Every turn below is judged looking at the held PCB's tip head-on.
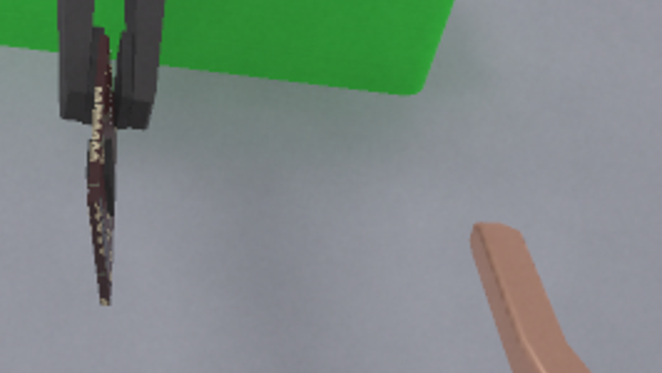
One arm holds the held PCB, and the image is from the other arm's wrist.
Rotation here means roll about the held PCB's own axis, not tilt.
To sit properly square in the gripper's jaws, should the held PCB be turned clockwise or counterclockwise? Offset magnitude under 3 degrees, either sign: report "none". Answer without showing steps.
clockwise
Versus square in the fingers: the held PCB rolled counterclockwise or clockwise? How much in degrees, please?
counterclockwise, 13 degrees
